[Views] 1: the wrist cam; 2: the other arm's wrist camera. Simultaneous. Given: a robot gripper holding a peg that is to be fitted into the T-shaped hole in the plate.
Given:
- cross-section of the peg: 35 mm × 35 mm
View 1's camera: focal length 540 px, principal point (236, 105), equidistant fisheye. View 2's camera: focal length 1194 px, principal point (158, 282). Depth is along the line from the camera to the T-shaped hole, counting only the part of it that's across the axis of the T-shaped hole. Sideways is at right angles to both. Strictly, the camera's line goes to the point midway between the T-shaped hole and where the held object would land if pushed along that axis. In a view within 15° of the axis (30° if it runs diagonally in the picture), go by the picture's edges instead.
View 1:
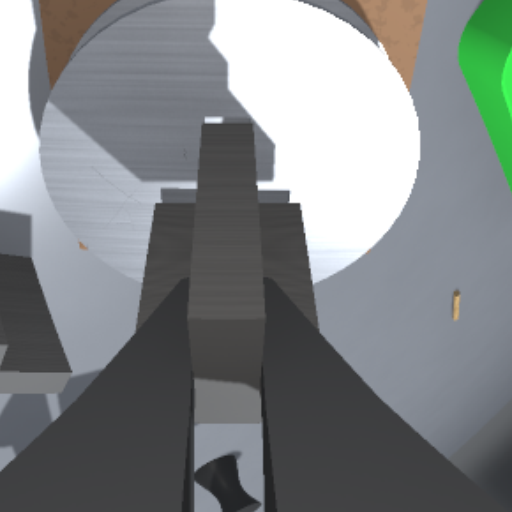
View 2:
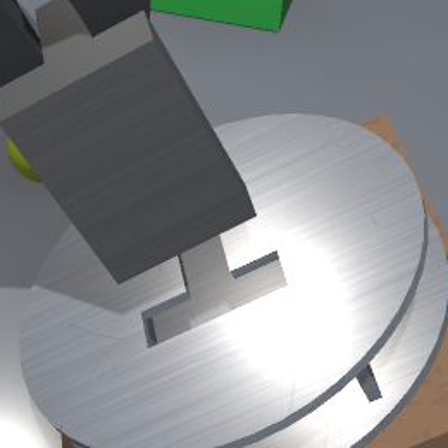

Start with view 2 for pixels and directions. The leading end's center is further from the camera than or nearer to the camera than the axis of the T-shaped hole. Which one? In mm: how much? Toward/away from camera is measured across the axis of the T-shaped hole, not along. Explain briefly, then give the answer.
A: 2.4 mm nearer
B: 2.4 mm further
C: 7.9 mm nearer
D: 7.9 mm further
View 2: leading end at (173, 203), T-shaped hole at (204, 266)
View 1: leading end at (227, 185), T-shaped hole at (226, 174)
Let g be the gap along the axis, d the offset away from view 2's camera, and s the offset to the right in view 2
s ≈ 1.8 mm
In view 2 it looks 16.3 mm out along the axis: 0.76 g + 0.65 d = 16.3
In view 1 it looks 2.8 mm out along the axis: 0.62 g - 0.77 d - 0.14 s = 2.8
Solving: g = 14.7 mm, d = 7.9 mm
Answer: D
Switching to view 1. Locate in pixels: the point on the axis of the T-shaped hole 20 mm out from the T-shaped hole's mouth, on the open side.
(226, 226)
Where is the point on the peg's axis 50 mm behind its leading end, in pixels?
(227, 372)
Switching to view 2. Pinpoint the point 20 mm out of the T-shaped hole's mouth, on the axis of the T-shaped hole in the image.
(167, 210)
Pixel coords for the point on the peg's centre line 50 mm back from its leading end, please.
(68, 42)
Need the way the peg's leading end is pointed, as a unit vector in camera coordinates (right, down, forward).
[0.44, 0.63, 0.64]
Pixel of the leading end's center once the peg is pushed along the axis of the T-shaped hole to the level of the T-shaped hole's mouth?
(199, 244)
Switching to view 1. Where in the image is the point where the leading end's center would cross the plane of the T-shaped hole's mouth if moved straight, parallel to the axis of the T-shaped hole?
(227, 149)
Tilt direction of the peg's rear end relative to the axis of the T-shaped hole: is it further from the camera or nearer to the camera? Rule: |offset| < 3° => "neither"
neither
